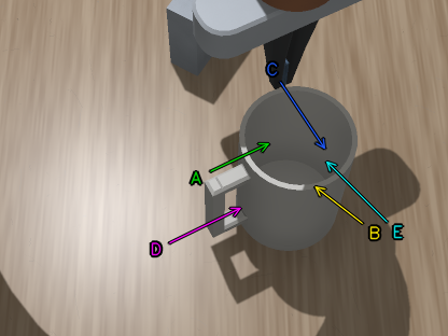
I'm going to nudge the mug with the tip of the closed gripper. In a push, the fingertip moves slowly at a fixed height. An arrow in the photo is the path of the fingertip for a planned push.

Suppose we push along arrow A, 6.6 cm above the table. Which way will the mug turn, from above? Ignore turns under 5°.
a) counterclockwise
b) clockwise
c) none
b
